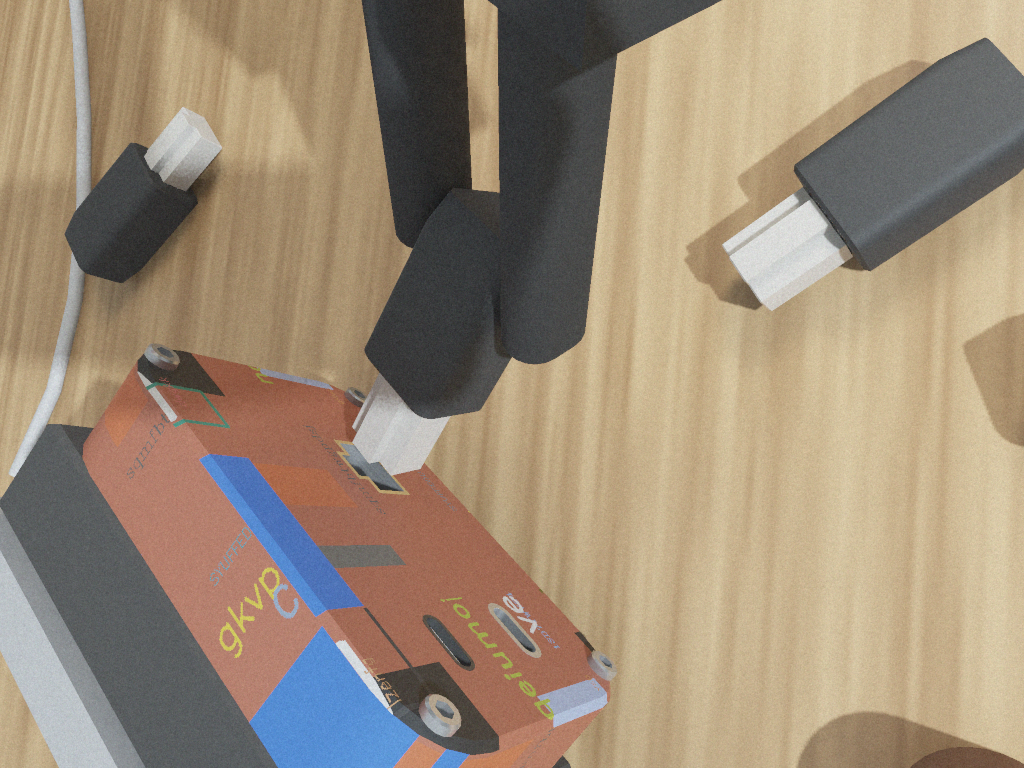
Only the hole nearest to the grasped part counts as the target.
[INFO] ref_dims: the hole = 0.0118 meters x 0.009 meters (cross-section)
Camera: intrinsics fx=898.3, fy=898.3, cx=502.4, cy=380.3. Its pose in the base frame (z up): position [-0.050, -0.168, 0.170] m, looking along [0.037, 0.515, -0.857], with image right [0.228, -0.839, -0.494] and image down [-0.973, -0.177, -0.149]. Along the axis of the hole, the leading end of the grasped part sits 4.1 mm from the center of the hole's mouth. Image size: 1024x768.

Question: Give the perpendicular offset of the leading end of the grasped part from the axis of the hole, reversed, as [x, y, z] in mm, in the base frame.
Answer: [0.0, 0.0, 0.0]

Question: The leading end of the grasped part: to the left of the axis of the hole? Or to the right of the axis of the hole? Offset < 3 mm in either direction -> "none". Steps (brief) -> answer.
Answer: Tip at [385, 448], hole at [371, 467]
Gap along the axis ≈ 4.1 mm
Pushed straight in, it lands at [371, 467]
Its miss has a component of 0.1 px left
Scale that way ≈ 6.0 px/mm
Offset = 0.1 / 6.0 = 0.0 mm
So: none

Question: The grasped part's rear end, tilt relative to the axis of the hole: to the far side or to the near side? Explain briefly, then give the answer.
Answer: If it were straight, the grasped part would be seen about 70° from end-on
It's seen about 54° from end-on
Its rear end leans 70 - 54 = 16° to the near side, so its tip points to the far side
So: near side

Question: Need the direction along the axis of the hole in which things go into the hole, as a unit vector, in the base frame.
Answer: [-0.89, 0.46, 0.00]

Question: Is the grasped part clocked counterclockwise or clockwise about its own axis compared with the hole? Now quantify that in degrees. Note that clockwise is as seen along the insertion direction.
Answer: 0°

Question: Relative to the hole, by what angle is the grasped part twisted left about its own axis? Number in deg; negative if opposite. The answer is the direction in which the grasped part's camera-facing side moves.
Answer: 0

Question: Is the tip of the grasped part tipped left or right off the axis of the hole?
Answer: right

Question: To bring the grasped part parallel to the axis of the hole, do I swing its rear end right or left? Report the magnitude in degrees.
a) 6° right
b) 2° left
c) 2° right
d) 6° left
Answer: a

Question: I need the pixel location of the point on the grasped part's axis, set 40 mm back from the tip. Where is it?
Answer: [492, 250]

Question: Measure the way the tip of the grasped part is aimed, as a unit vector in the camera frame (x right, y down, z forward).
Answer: [-0.45, 0.75, 0.48]

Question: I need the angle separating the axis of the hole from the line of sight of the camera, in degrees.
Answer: 69°

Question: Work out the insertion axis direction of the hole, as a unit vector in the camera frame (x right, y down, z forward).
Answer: [-0.59, 0.78, 0.20]

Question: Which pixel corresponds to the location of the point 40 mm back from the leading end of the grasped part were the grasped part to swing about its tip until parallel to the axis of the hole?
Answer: [528, 253]
